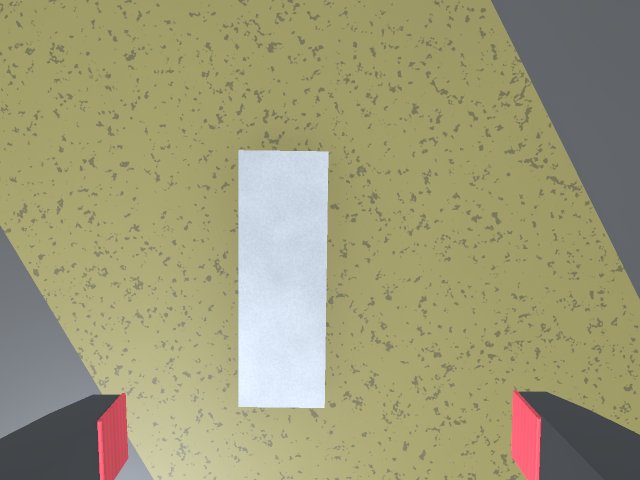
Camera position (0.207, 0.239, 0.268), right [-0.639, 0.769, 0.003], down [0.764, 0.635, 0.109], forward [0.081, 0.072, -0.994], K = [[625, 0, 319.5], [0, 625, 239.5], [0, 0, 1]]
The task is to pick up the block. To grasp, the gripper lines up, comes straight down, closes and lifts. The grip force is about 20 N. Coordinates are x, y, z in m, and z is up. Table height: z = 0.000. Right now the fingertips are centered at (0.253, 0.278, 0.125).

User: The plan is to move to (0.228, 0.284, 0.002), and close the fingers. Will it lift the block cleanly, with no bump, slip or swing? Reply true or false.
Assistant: false

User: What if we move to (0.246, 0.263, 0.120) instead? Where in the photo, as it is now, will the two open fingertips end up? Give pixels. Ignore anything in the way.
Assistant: (102, 361) and (480, 358)

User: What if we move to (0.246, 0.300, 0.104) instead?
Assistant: (230, 428) and (566, 426)

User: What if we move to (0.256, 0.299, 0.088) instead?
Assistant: (216, 427) and (522, 425)

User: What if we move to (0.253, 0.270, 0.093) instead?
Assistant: (140, 365) and (458, 363)

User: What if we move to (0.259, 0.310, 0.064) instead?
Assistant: (245, 426) and (514, 424)

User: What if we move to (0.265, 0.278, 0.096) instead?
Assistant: (130, 418) and (452, 415)

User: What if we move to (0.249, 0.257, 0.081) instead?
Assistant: (125, 317) and (425, 315)
